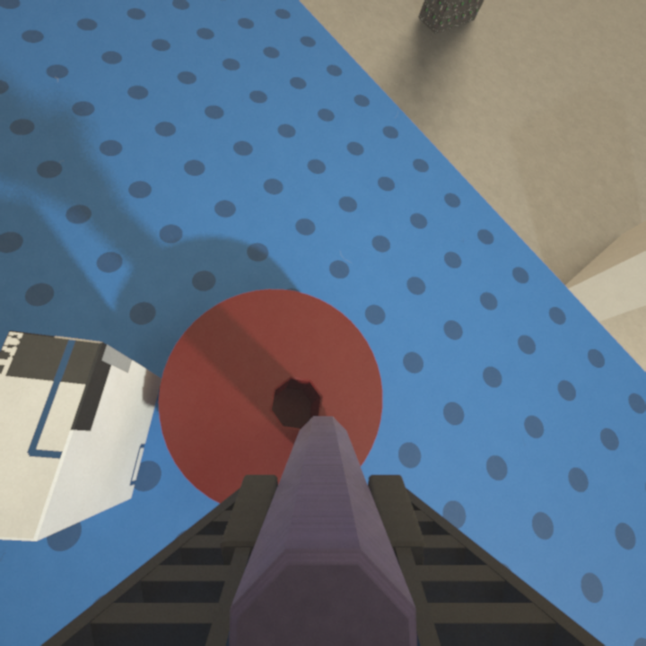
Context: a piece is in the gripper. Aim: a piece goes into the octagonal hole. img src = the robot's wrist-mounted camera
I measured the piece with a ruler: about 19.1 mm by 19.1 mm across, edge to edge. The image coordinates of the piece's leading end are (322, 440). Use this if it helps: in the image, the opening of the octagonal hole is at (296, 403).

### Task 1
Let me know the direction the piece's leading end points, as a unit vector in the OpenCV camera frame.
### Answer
[0.00, 0.14, 0.99]
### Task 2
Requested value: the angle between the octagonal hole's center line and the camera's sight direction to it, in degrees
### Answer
8
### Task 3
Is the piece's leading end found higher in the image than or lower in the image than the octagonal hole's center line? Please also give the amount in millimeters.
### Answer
15 mm lower
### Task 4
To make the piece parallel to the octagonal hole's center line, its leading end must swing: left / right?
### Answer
left
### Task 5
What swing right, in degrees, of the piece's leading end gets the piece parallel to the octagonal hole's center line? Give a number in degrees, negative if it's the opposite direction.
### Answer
-10
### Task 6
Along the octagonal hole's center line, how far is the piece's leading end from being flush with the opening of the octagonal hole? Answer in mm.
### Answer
Can't tell exactly when looking along the axis: roughly 0 to 9 mm. A look from the side would help.
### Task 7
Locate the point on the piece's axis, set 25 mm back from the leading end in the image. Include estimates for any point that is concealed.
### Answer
(322, 455)
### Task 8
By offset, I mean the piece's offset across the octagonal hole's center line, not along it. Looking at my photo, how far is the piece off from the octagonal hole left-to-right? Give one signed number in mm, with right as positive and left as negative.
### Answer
+11 mm
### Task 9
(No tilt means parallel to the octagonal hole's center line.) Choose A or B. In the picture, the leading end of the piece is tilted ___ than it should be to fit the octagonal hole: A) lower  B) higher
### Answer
B
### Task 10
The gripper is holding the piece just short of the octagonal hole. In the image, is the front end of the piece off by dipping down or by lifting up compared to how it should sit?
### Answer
up
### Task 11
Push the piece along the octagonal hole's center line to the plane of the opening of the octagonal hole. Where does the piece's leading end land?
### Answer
(321, 440)
